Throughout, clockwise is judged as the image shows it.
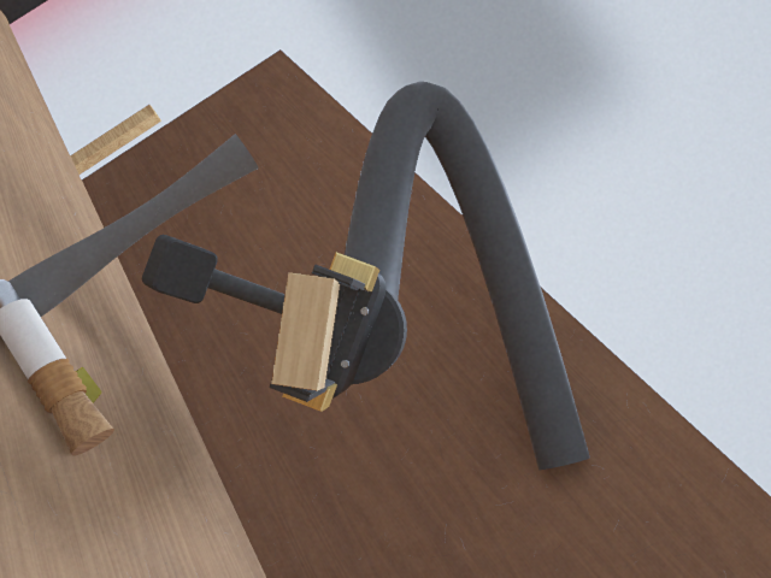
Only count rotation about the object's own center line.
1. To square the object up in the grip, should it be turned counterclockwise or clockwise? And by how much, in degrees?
Clockwise, 12°

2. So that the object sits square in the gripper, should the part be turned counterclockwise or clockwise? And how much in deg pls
Clockwise, 12°
